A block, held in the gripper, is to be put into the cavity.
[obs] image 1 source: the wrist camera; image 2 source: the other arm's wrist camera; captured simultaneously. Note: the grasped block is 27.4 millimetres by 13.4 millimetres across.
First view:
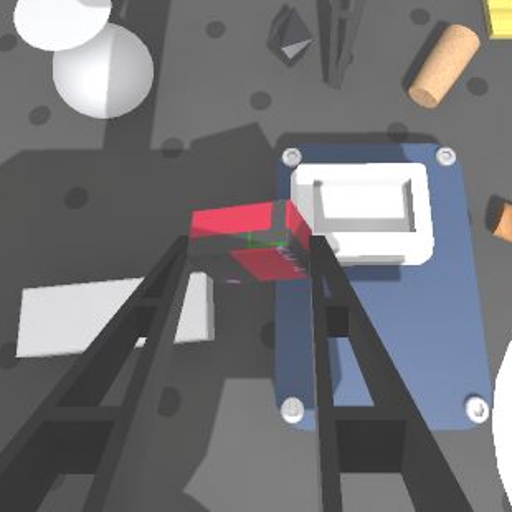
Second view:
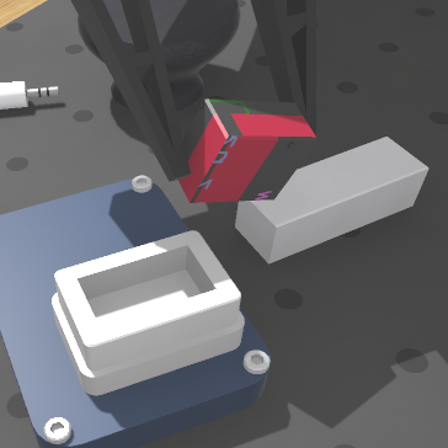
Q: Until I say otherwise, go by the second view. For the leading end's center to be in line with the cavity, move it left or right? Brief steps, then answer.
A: Leading end at (222, 184), cavity at (145, 283)
Gap along the axis ≈ 8.9 mm
Pushed straight in, it lands at (219, 210)
Its miss has a component of 69.0 px right
Scale that way ≈ 3.76 px/mm
Offset = 69.0 / 3.76 = 18.4 mm
=> left

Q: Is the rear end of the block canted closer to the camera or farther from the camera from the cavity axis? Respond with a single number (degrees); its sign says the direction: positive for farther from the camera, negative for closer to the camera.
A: -3

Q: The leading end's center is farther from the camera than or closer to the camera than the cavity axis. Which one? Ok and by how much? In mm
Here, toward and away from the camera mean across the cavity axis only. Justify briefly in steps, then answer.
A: The second view: leading end at (222, 184), cavity at (145, 283)
The first view: leading end at (266, 258), cavity at (363, 204)
Let g be the gap along the axis, d the offset away from the second view's camera, and s the offset to the right in the second view
s ≈ 18.3 mm
In the second view it looks 26.2 mm out along the axis: 0.69 g + 0.73 d - 0.06 s = 26.2
In the first view it looks -25.4 mm out along the axis: 0.28 g - 0.96 d + 0.01 s = -25.4
Solving: g = 8.7 mm, d = 29.2 mm
=> 29.2 mm farther

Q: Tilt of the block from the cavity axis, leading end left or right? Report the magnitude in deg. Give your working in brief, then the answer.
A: Leading end at (222, 184)
20 mm back along its center line: (259, 123)
If it were straight, that would be at (230, 116)
The difference has a component of 30.4 px right
At about 4.21 px/mm, that's 30.4 / 4.21 = 7.2 mm
Its rear end leans asin(7.2 / 20) = 21° that way, so its leading end points left
=> 21 deg left

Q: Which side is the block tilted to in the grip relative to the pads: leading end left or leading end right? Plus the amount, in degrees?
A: 18 deg left

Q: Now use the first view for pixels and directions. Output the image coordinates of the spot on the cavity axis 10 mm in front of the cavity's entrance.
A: (367, 196)

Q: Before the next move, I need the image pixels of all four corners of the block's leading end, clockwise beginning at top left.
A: (226, 242), (310, 234), (310, 275), (222, 282)

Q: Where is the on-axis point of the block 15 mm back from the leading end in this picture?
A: (247, 238)

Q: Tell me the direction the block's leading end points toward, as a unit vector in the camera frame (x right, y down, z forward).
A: [0.31, 0.55, 0.77]

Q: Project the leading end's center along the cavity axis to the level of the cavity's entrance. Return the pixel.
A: (268, 263)
